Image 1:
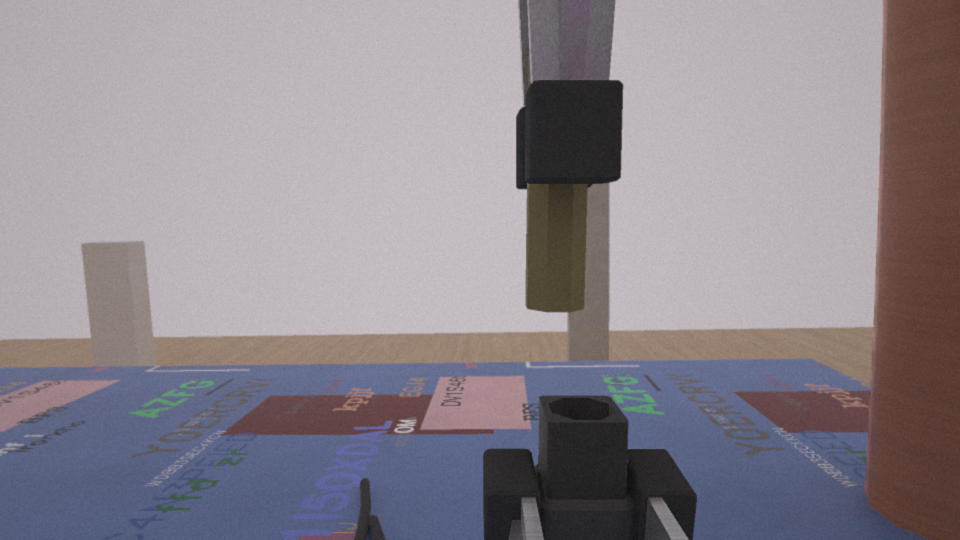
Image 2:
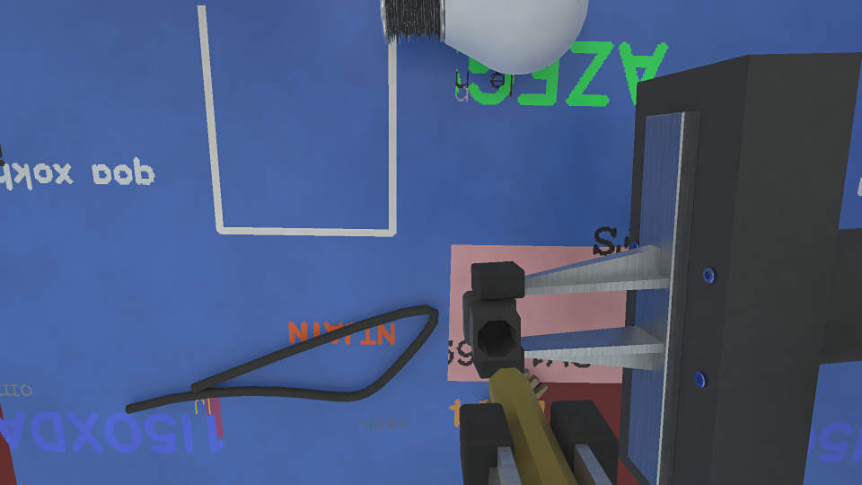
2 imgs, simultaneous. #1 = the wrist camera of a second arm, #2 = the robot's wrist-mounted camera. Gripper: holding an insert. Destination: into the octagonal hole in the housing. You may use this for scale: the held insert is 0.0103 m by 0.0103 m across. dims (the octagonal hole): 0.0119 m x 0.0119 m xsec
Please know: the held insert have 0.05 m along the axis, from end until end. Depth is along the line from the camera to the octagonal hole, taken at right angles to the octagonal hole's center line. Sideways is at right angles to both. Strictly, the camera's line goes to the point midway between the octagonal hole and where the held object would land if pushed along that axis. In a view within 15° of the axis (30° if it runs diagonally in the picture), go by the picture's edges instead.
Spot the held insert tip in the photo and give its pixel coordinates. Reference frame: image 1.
(554,307)

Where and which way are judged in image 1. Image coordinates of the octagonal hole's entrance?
(581,408)

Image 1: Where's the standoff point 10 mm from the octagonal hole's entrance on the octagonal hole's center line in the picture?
(582,356)

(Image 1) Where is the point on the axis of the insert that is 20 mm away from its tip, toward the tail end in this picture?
(556,198)

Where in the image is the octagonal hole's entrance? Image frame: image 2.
(497,338)

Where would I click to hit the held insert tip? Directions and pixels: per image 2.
(508,385)

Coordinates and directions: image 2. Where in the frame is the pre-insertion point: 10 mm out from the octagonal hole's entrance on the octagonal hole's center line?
(502,352)

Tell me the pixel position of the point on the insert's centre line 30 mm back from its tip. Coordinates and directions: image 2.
(533,454)

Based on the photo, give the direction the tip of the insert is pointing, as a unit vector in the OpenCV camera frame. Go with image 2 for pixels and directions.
[-0.01, -0.20, 0.98]

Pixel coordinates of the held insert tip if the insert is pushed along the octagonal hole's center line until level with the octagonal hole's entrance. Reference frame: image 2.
(497,355)

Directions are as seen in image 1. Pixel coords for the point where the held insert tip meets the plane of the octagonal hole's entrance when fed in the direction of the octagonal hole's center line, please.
(552,408)

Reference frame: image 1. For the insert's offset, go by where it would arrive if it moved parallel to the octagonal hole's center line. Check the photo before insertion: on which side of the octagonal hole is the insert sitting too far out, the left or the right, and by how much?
The left, 5.4 mm

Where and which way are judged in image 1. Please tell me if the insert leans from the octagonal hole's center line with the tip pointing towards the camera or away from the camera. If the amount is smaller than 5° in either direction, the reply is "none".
none

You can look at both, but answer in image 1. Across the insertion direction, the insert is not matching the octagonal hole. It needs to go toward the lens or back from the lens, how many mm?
Back from the lens, 1.1 mm.

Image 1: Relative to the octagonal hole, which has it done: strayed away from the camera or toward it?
toward
